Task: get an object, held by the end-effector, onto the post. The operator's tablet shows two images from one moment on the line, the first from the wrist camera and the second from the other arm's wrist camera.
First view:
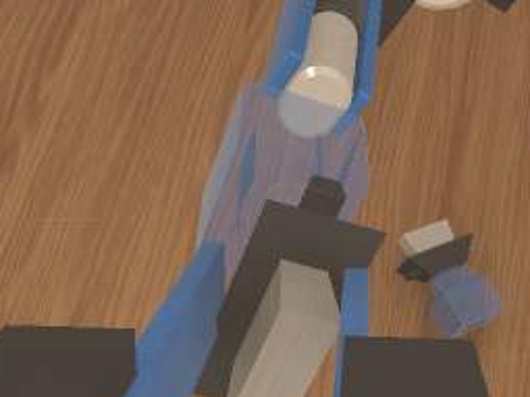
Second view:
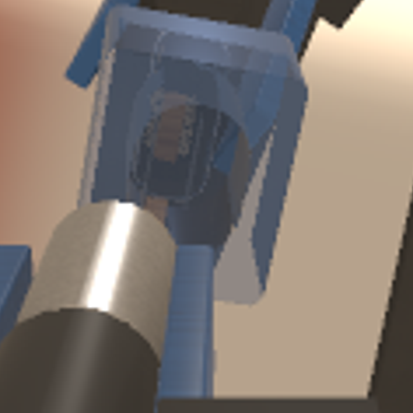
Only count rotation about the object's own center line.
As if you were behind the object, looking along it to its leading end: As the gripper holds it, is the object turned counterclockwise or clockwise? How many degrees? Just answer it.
21.0° clockwise

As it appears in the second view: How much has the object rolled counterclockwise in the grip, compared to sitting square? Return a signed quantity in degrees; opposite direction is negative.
21.0

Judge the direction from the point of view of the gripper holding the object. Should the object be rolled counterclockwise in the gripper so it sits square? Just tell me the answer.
Yes

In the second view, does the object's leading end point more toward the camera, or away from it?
Toward

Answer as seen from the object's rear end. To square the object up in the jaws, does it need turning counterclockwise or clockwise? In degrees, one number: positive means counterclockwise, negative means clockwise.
21.0
